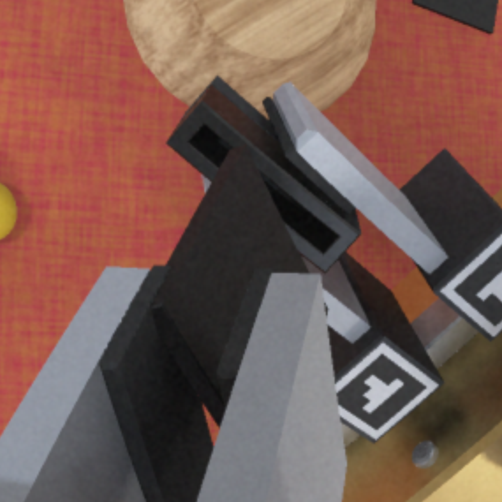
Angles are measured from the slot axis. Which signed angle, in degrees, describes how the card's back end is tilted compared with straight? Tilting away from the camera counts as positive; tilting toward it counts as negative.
+12°
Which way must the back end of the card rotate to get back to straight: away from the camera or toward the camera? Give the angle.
Toward the camera, 12°
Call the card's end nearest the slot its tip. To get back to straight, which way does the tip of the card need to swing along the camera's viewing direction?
Away from the camera
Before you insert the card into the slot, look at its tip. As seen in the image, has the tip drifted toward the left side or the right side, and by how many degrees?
The right side, 9 degrees
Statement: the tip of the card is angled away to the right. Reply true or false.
true
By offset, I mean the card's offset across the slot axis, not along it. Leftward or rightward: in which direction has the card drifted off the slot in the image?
Rightward
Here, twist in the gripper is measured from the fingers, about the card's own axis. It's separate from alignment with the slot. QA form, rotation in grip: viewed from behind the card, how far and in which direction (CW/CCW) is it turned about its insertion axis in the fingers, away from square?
18° CCW
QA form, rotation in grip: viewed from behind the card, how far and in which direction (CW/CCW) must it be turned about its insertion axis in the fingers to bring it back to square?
18° CW
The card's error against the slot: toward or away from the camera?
Toward
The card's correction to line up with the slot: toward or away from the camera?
Away
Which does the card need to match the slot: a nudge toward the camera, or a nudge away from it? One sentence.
It needs a nudge away from the camera.
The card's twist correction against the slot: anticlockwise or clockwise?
The twist correction is anticlockwise.
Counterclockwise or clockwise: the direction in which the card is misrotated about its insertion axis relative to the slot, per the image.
clockwise
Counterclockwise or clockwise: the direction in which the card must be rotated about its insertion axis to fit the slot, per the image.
counterclockwise
